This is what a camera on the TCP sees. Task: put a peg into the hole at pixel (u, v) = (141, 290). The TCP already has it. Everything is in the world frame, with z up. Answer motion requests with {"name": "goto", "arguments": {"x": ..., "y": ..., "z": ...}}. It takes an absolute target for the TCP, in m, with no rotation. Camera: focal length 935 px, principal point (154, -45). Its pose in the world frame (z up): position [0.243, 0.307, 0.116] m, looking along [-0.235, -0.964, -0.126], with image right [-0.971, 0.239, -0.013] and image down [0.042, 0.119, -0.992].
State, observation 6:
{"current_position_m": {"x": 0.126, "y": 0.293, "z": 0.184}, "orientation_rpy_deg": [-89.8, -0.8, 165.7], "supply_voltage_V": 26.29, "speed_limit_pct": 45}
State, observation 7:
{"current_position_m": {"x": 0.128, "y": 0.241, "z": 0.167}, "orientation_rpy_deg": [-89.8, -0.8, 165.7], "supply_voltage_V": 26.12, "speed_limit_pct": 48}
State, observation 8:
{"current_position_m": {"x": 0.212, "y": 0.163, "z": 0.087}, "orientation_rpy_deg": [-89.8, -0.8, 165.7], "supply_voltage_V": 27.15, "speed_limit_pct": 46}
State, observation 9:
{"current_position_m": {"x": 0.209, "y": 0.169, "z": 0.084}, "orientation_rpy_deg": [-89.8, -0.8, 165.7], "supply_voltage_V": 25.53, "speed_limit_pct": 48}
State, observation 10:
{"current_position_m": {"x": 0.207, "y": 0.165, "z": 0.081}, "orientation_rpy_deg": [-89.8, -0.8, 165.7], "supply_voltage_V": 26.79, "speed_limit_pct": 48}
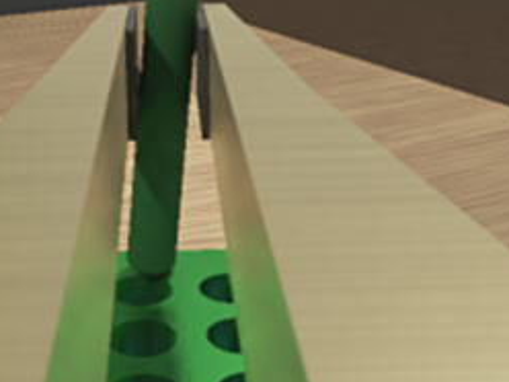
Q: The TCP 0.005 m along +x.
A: {"name": "goto", "arguments": {"x": 0.212, "y": 0.165, "z": 0.081}}
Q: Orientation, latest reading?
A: [-89.8, -0.8, 165.7]
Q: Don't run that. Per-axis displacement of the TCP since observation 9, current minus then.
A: {"x": -0.002, "y": -0.004, "z": -0.003}
